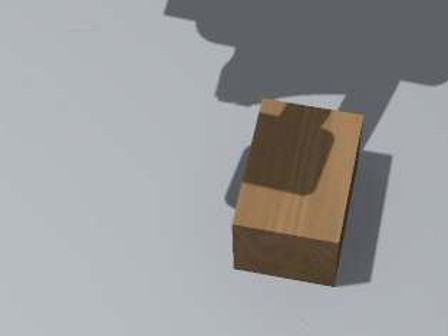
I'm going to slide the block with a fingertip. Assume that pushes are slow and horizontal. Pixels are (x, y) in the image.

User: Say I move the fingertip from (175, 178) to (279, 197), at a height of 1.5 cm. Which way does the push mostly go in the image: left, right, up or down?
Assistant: right

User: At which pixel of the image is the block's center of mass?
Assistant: (298, 192)

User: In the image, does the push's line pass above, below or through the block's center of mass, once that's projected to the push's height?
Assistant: Through it

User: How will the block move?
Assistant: It slides along with almost no turn.
